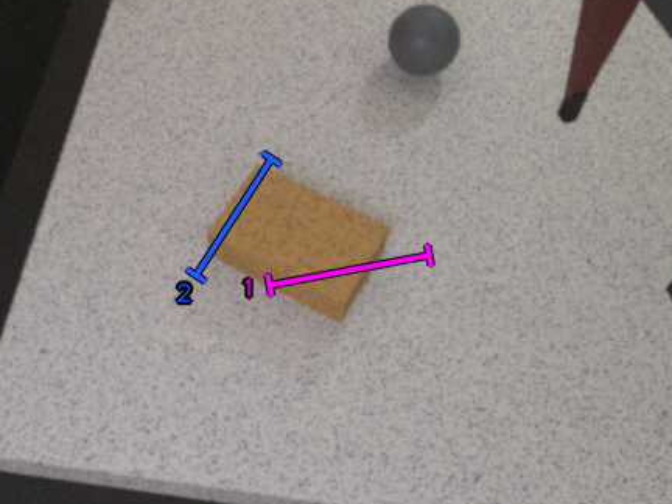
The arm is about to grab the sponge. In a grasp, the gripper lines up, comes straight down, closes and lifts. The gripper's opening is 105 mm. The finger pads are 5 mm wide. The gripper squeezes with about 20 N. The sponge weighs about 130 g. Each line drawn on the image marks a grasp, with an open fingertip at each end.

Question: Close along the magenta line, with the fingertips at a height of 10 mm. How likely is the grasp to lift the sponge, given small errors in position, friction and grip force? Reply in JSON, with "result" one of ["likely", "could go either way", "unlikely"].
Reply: {"result": "unlikely"}
